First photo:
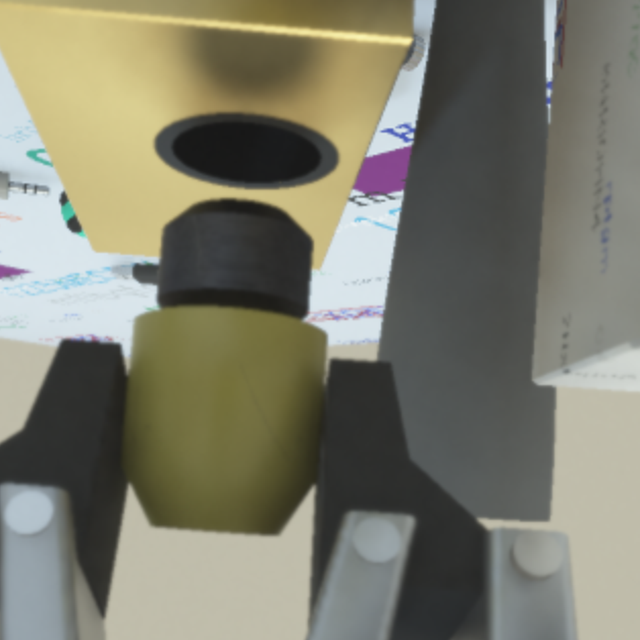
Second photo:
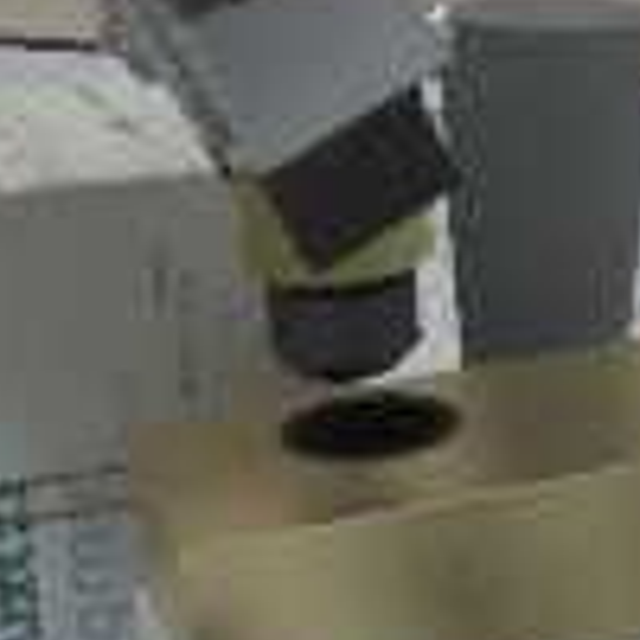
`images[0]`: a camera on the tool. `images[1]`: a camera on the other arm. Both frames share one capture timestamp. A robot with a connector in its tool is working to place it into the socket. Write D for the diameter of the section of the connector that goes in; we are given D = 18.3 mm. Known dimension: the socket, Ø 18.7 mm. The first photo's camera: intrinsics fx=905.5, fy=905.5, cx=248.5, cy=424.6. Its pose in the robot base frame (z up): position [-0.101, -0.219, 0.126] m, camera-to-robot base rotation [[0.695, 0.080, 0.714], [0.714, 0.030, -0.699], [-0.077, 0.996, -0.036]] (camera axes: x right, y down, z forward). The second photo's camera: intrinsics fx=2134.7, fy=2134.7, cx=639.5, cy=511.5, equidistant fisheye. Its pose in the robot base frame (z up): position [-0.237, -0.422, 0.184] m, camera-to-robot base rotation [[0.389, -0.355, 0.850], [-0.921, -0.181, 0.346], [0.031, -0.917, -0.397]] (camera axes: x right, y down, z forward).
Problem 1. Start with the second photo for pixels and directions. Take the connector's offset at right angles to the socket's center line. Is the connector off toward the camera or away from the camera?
toward the camera

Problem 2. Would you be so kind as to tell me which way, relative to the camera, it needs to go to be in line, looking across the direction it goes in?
Away from the camera

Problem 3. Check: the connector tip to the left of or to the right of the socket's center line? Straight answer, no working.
left

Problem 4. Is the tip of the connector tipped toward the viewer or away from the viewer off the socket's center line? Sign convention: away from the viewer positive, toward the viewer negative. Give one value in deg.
0

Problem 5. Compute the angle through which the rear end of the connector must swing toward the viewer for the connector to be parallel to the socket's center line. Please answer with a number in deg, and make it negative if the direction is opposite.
0
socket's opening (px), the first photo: [246, 154]
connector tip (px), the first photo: [239, 217]
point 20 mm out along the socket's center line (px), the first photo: [234, 312]
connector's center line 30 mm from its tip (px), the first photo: [220, 464]
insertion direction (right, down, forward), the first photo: [0.08, -0.99, 0.11]
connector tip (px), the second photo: [348, 363]
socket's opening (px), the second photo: [370, 426]
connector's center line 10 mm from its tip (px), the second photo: [341, 285]
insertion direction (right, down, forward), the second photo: [0.04, 0.91, 0.42]
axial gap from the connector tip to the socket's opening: 9 mm
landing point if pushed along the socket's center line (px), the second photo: [354, 430]
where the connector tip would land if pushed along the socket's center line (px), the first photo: [245, 147]

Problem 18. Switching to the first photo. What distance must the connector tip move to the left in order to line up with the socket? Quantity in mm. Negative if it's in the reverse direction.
0
